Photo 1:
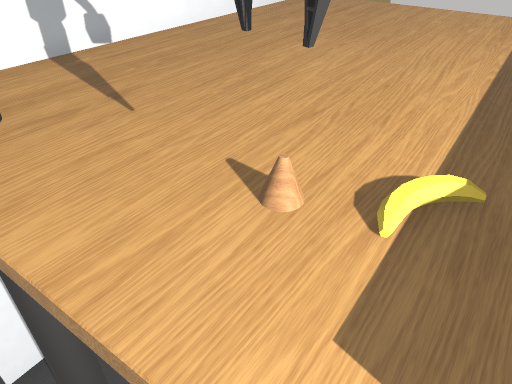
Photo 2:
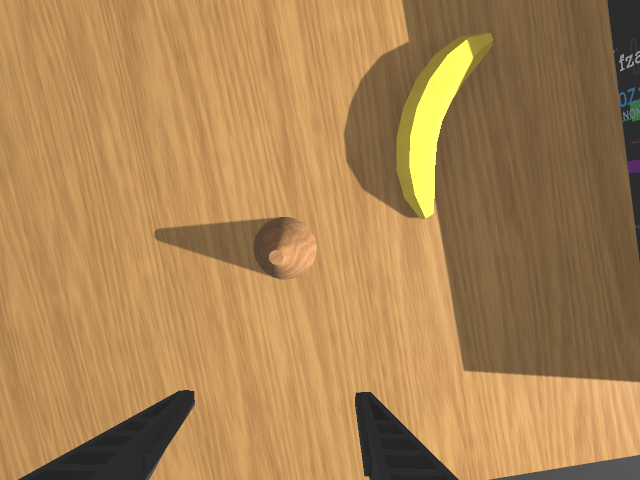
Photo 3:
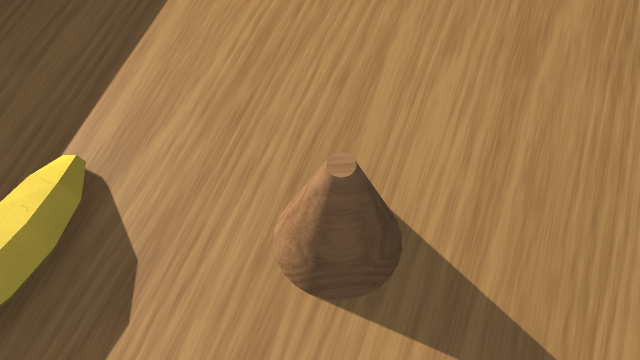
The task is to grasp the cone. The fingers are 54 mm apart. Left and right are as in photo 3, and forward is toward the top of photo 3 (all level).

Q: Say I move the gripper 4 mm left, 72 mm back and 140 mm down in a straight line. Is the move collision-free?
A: Yes.
